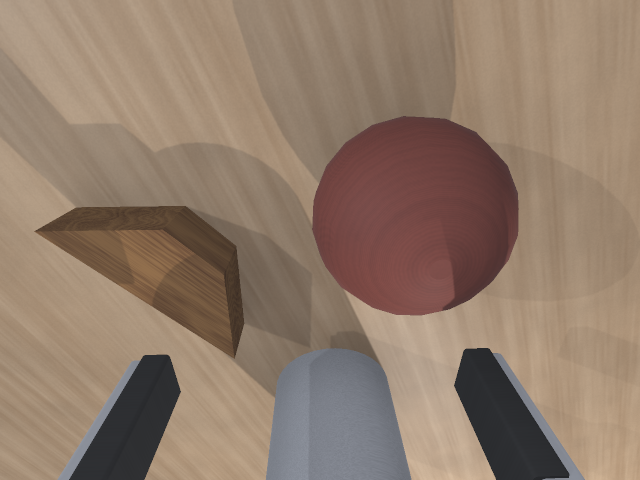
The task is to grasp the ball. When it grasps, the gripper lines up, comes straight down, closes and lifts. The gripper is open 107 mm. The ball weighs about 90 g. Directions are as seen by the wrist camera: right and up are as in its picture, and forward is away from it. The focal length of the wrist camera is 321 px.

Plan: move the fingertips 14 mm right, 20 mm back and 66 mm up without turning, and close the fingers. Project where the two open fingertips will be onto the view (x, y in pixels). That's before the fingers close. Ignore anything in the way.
(191, 190) and (528, 185)

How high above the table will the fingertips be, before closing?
37 mm

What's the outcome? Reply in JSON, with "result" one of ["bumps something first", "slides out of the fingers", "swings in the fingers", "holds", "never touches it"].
{"result": "holds"}

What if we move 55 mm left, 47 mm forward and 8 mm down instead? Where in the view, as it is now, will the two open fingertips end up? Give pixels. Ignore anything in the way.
(112, 350) and (316, 346)

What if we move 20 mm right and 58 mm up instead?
(229, 221) and (510, 217)

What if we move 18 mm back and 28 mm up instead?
(151, 309) and (481, 303)

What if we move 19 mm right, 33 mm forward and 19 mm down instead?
(246, 385) and (468, 380)

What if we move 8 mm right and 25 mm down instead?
(197, 440) and (479, 434)
